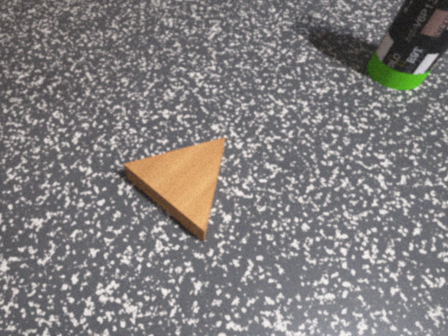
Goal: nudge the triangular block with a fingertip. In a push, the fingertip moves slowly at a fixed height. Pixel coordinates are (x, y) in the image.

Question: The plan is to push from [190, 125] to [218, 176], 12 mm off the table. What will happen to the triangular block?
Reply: It slides, and turns clockwise by about 50° (seen from above).
